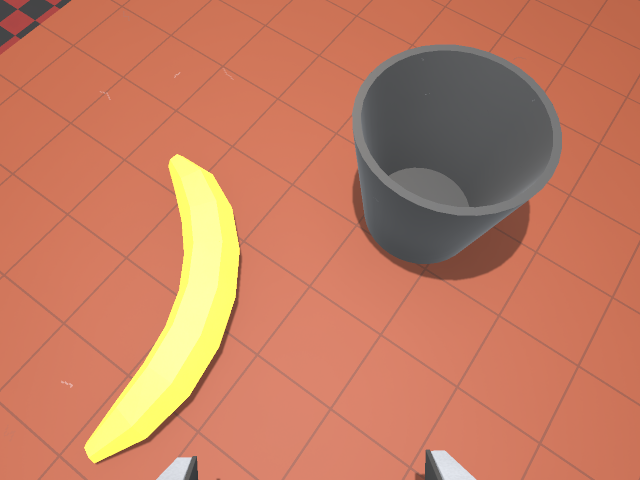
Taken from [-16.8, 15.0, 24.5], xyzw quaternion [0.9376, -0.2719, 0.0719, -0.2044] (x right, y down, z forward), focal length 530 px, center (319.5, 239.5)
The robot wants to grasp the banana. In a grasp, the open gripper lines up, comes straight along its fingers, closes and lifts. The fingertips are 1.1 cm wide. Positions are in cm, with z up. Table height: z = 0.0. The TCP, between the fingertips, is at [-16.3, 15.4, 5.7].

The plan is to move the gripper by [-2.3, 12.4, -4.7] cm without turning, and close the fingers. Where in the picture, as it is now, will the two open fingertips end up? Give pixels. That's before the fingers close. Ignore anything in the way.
[51, 262] and [209, 260]

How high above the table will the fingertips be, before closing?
1.0 cm

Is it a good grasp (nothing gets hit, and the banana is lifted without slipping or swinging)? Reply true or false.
false
